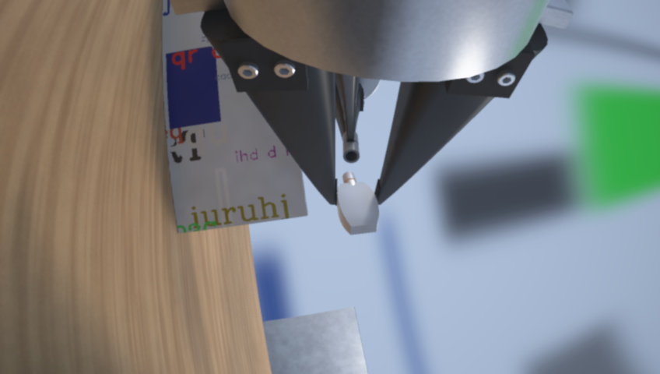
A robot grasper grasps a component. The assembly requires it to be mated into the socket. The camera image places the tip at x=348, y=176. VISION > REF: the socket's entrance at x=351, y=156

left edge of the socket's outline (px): x=345, y=156
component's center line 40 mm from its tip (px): x=363, y=228
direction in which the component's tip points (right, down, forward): [-0.14, -0.63, 0.76]
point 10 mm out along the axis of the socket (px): x=351, y=166
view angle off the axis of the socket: 34.3°
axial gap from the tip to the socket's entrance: 19.4 mm
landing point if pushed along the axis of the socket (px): x=347, y=156
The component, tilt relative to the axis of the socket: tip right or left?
left
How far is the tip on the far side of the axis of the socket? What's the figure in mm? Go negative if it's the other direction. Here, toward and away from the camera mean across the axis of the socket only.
-0.2
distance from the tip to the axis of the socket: 2.3 mm
